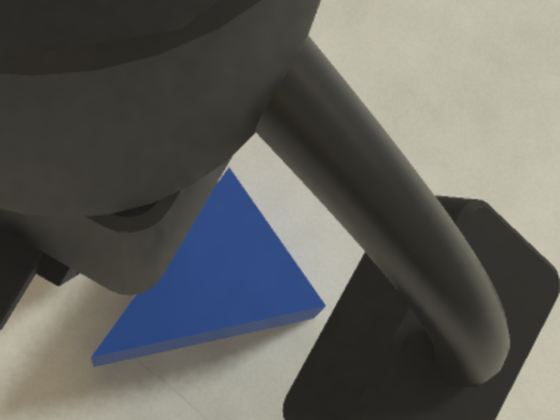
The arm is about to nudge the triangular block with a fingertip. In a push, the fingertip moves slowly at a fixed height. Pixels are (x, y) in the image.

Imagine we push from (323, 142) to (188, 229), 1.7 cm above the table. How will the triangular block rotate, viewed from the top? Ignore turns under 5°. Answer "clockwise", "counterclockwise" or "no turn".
counterclockwise
